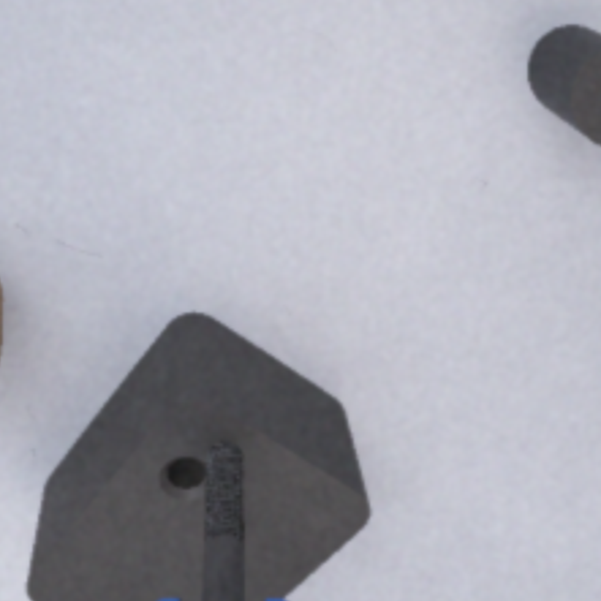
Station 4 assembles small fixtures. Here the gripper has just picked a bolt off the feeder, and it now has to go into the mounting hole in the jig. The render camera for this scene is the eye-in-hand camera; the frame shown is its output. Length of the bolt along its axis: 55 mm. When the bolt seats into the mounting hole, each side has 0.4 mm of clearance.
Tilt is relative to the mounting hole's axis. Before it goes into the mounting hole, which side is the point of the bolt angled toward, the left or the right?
It's angled toward the right.
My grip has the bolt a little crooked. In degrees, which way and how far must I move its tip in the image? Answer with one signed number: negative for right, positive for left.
2.8°
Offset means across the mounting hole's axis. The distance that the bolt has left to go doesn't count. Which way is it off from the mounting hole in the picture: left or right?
Right
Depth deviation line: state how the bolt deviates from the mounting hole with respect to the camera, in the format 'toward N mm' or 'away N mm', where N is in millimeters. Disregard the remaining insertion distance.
toward 6.4 mm
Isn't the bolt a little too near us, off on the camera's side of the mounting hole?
Yes
